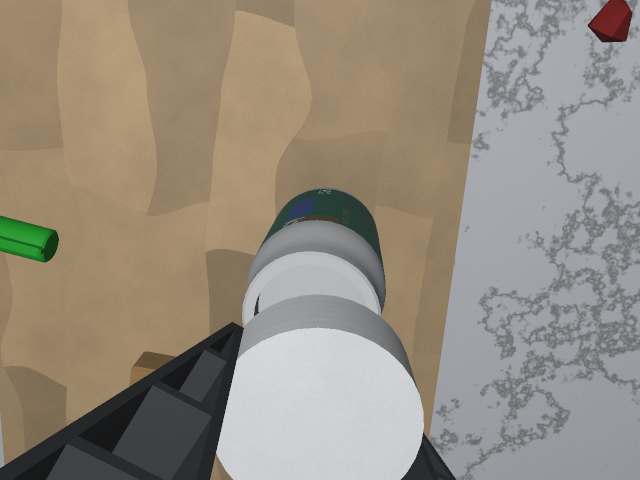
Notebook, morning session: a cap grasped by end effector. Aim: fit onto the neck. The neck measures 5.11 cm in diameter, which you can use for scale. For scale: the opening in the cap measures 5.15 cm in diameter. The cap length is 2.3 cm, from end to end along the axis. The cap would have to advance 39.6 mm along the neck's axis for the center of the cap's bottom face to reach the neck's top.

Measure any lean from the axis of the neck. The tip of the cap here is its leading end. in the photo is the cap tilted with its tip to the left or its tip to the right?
left
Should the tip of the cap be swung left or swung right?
It should be swung right.
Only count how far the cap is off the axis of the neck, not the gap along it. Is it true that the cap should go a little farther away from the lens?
No
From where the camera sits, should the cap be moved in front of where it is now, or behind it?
in front
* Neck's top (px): (311, 319)
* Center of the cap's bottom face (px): (317, 381)
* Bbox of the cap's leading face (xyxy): [224, 294, 410, 461]
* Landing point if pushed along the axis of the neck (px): (323, 327)
